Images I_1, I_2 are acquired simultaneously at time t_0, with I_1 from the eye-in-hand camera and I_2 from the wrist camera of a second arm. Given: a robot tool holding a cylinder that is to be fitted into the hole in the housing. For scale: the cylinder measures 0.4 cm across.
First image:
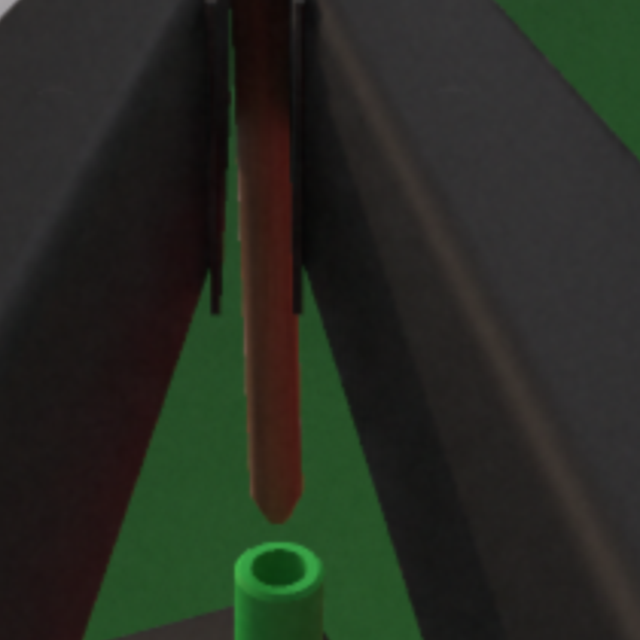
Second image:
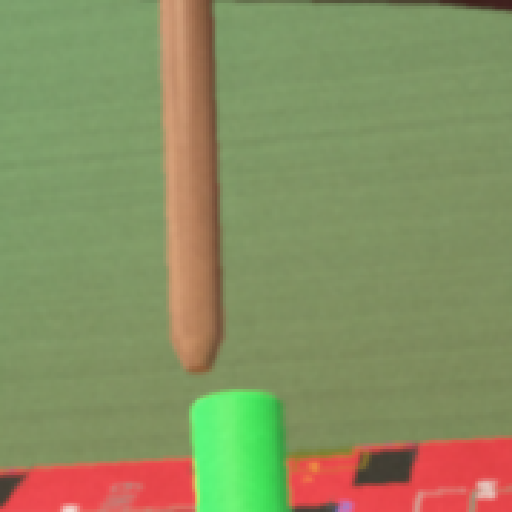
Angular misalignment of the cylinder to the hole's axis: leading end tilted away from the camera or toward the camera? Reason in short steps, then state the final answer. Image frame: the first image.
If it were straight, the cylinder would be seen about 53° from end-on
It's seen about 51° from end-on
Its back end leans 53 - 51 = 2° toward the camera, so its leading end points away from the camera
=> away

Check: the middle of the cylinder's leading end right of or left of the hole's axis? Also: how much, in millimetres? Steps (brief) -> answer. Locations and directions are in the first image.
Leading end at [277, 516], hole at [279, 567]
Gap along the axis ≈ 2.6 mm
Pushed straight in, it lands at [277, 544]
Its miss has a component of 1.9 px left
Scale that way ≈ 13.09 px/mm
Offset = 1.9 / 13.09 = 0.1 mm
=> left, 0.1 mm

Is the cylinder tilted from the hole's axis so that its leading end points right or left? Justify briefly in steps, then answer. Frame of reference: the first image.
Leading end at [277, 516]
30 mm back along its center line: [265, 169]
If it were straight, that would be at [276, 163]
The difference has a component of 11.2 px left
At about 14.05 px/mm, that's 11.2 / 14.05 = 0.8 mm
Its back end leans asin(0.8 / 30) = 2° that way, so its leading end points right
=> right

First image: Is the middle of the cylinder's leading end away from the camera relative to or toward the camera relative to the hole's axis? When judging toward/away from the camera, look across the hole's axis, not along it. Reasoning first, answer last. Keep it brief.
The first image: leading end at [277, 516], hole at [279, 567]
The second image: leading end at [198, 369], hole at [237, 402]
Let g be the gap along the axis, d the offset away from the first image's camera, and s the offset to the right in the first image
s ≈ -0.1 mm
In the first image it looks 3.7 mm out along the axis: 0.78 g + 0.62 d = 3.7
In the second image it looks -2.7 mm across the axis (right is positive): -1.0 d - 0.09 s = -2.7
Solving: g = 2.6 mm, d = 2.7 mm
=> away
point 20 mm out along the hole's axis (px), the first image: [279, 337]
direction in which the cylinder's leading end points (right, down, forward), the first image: [0.03, 0.94, 0.35]
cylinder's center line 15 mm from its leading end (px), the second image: [192, 173]
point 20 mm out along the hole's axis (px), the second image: [220, 144]
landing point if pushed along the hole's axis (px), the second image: [200, 403]

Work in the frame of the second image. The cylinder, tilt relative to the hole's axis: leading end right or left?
left

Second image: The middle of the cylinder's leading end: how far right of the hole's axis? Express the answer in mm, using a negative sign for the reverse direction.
-2.7

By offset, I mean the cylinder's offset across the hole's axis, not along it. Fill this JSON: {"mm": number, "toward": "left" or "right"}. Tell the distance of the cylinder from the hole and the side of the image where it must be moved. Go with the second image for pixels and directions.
{"mm": 2.7, "toward": "right"}
